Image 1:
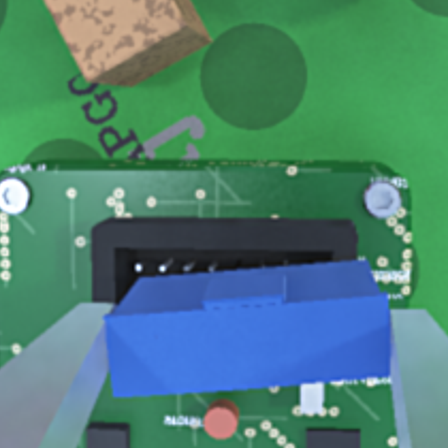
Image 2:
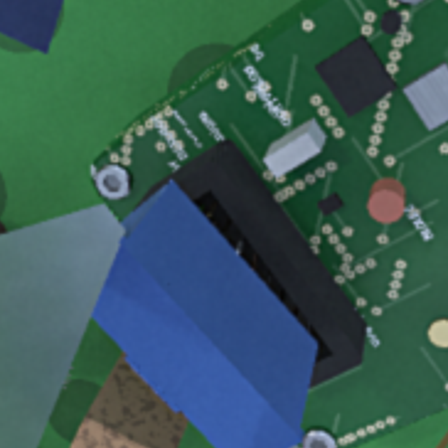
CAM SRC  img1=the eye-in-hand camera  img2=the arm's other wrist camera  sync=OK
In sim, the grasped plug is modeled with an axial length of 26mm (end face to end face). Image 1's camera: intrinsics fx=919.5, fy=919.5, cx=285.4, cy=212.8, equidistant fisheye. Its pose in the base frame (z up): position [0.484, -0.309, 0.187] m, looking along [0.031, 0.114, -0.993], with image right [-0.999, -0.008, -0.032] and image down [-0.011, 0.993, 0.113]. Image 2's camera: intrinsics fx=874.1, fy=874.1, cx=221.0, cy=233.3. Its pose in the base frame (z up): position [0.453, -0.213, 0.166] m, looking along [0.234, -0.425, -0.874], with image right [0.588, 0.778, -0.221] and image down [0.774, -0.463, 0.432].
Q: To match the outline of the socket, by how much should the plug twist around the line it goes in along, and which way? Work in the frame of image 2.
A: Clockwise, 5°.
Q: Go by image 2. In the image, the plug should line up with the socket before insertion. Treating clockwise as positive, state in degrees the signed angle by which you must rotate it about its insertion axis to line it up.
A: +5°
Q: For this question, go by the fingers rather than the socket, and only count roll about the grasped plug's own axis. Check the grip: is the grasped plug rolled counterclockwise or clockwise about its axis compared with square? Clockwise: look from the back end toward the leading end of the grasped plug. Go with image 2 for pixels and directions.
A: Counterclockwise
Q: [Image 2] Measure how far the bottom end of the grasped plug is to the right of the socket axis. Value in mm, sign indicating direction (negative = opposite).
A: -4.4
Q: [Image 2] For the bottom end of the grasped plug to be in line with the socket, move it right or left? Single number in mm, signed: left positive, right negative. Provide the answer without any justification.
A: -4.4
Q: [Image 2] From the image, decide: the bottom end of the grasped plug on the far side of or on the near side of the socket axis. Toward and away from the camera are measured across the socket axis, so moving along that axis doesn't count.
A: Near side
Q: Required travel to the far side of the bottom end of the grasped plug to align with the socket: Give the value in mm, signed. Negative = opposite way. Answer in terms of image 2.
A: 4.6
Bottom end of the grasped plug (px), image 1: (255, 301)
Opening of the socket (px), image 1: (222, 283)
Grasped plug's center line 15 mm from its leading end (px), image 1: (251, 326)
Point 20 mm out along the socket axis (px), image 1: (209, 308)
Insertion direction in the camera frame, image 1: [0.03, -0.11, 0.99]
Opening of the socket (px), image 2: (247, 289)
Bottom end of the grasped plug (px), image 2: (222, 280)
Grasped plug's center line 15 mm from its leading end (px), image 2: (201, 325)
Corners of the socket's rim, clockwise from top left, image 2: (158, 222), (209, 189), (333, 354), (281, 380)
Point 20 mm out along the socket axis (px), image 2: (222, 351)
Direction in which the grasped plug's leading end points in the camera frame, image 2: [0.21, -0.40, 0.89]
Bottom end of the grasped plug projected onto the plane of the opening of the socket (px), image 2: (232, 258)
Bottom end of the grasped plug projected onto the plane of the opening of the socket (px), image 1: (258, 292)
